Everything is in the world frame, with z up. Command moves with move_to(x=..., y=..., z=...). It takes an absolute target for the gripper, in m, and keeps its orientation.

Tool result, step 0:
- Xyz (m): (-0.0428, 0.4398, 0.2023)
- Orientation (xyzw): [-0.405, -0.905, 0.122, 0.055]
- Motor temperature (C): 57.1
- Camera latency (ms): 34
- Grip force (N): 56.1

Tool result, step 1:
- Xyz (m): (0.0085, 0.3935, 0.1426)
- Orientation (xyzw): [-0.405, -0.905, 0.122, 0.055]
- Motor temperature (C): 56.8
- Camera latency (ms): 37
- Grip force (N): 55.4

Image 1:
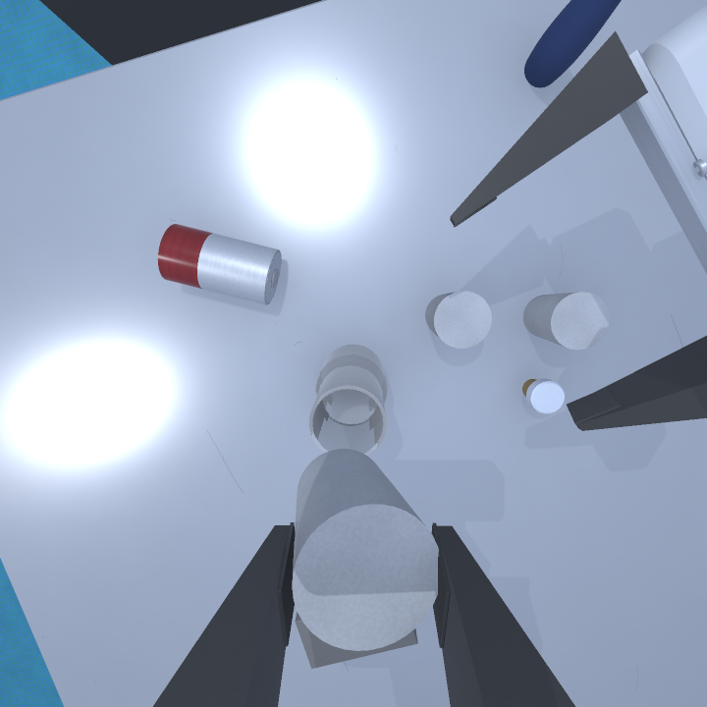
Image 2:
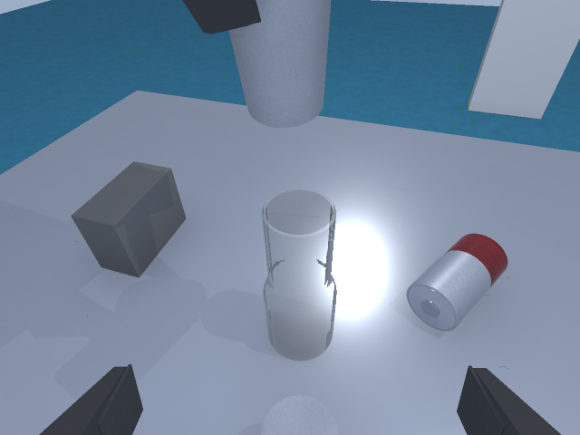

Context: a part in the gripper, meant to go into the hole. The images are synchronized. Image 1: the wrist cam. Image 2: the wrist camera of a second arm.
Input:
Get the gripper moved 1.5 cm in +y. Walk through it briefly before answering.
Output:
Now at (0.0085, 0.3935, 0.1426)
Move by (0.0000, 0.0150, 0.0000)
x: 0.0085 + 0.0000 = 0.0085
y: 0.3935 + 0.0150 = 0.4085
z: 0.1426 + 0.0000 = 0.1426
So: move_to(x=0.0085, y=0.4085, z=0.1426)
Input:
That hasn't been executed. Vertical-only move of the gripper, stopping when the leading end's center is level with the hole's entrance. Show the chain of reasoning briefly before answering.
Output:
Now at (0.0085, 0.3935, 0.1426)
Move by (0.0000, 0.0000, -0.0473)
x: 0.0085 + 0.0000 = 0.0085
y: 0.3935 + 0.0000 = 0.3935
z: 0.1426 - 0.0473 = 0.0953
So: move_to(x=0.0085, y=0.3935, z=0.0953)
